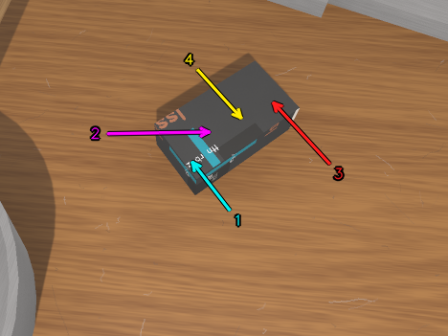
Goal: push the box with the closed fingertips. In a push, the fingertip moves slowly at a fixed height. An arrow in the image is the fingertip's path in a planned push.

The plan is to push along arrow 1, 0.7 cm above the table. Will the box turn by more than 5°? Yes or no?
Yes
